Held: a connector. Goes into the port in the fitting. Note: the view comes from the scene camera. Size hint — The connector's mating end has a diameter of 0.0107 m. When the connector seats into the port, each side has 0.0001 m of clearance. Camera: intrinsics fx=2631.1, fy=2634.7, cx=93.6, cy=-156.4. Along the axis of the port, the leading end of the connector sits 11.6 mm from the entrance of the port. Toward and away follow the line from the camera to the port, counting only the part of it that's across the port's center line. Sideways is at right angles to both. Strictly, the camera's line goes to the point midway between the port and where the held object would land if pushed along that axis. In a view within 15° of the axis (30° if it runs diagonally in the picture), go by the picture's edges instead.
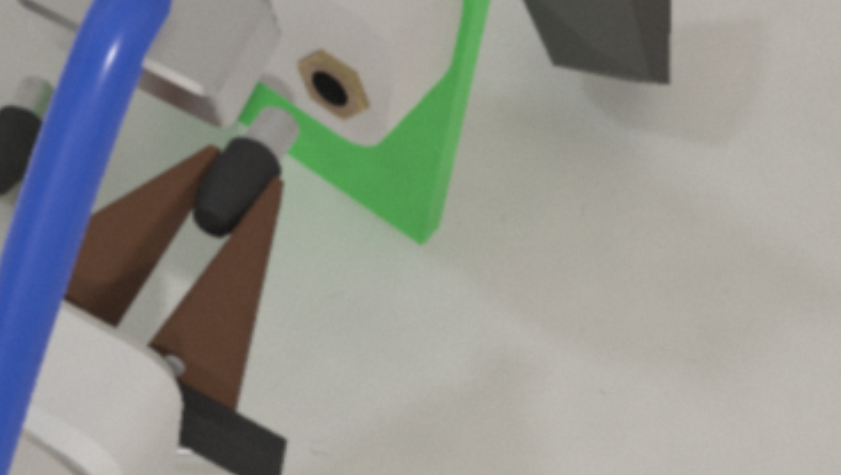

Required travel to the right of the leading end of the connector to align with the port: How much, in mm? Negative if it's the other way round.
2.9
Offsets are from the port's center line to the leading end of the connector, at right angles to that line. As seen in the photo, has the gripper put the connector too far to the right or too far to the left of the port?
It has put it too far to the left.
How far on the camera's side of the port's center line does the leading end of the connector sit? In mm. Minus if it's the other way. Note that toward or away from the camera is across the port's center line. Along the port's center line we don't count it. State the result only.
-6.0
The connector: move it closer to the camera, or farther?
Closer
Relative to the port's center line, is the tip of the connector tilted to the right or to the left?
left
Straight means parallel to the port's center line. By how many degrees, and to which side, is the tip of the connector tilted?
8° to the left
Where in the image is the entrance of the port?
[329, 88]
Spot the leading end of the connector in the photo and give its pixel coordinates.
[282, 118]
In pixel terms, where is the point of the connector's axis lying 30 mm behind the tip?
[221, 207]
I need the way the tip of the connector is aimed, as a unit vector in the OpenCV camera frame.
[0.52, -0.62, 0.58]
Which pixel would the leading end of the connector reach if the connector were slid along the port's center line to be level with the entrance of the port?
[311, 89]
